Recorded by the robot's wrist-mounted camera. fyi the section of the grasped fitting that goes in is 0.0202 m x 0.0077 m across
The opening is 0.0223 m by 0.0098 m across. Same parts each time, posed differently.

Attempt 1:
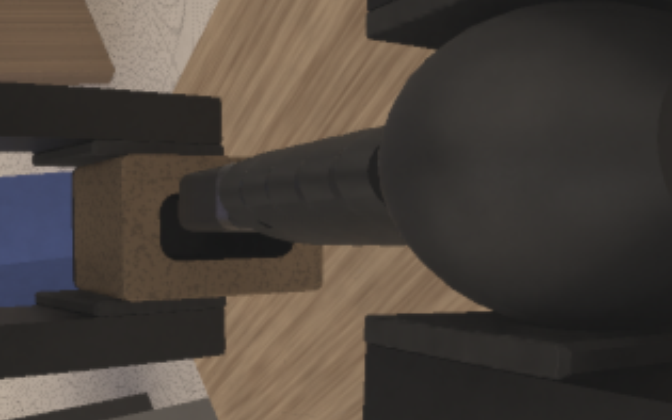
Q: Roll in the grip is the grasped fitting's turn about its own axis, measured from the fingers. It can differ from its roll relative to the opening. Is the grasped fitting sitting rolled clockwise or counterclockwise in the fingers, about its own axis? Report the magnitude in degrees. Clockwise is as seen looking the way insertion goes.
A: 0.0°
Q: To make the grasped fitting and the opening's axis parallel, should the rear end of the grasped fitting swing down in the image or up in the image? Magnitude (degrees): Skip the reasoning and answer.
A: down, 0.9°
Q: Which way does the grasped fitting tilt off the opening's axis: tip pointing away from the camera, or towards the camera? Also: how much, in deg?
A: away, 5.0°
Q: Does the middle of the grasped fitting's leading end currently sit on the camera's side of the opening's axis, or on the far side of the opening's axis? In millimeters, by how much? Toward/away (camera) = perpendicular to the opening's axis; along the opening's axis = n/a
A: camera's side, 2 mm
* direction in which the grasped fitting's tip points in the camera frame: [-0.32, 0.01, 0.95]
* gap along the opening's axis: 9 mm

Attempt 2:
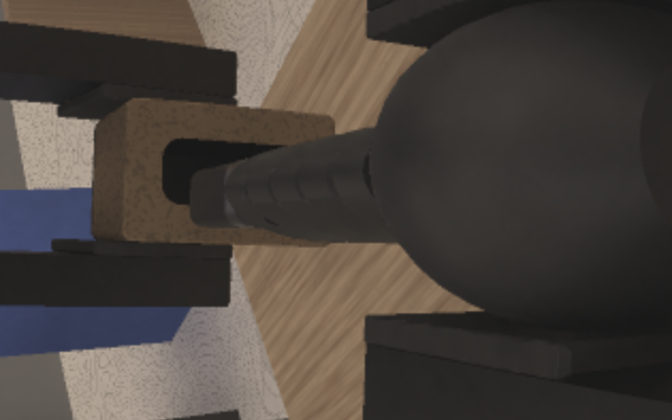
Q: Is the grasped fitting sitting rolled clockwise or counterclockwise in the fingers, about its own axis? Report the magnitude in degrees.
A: 0.0°
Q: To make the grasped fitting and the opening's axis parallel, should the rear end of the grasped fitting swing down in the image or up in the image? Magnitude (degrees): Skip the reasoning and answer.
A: 0.0°
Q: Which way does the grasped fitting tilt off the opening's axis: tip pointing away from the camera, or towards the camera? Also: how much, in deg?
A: 0.0°
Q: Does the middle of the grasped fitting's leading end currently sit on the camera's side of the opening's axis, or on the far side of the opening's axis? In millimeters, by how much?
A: camera's side, 1 mm
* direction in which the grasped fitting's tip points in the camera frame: [-0.28, 0.01, 0.96]
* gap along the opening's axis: 10 mm

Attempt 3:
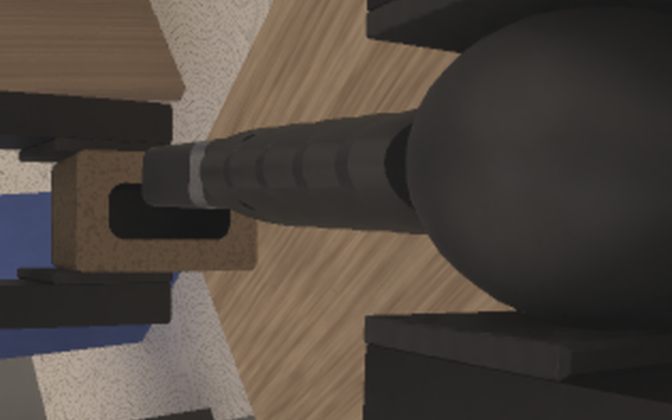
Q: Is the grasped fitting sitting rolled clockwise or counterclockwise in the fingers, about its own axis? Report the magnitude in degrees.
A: counterclockwise, 0.2°
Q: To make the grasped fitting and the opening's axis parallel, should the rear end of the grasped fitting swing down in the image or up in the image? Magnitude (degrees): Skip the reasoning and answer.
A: up, 3.9°
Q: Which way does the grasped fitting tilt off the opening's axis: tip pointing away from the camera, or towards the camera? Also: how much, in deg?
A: towards, 6.4°
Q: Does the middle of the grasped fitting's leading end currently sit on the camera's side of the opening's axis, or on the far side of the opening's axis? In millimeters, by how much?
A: camera's side, 5 mm
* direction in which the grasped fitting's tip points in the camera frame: [-0.43, -0.04, 0.90]
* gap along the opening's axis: 34 mm
